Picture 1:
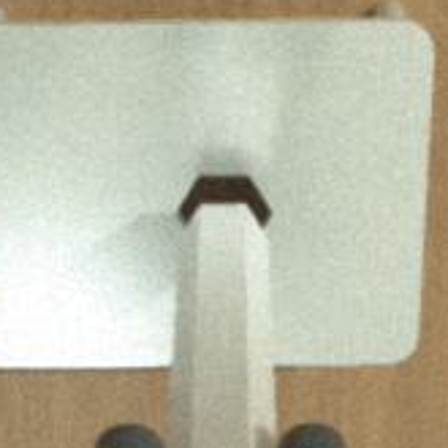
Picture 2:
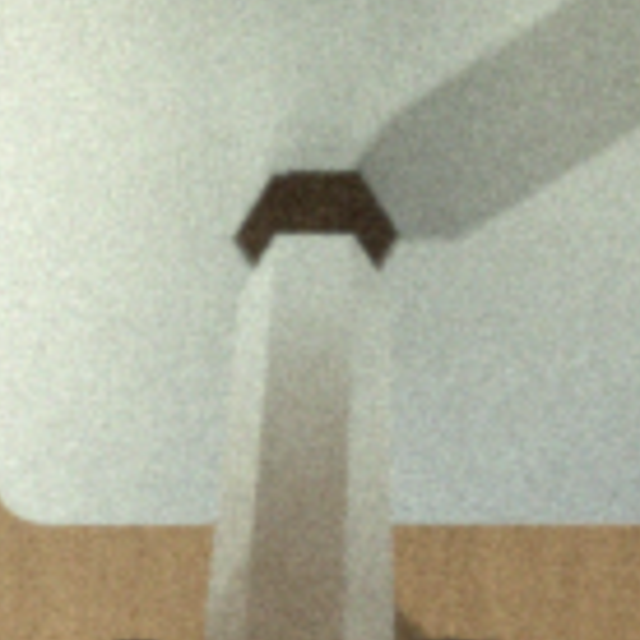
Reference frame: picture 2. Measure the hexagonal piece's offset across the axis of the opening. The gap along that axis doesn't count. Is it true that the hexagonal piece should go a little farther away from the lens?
No
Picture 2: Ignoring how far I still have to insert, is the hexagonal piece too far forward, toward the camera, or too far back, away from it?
It's too far back.
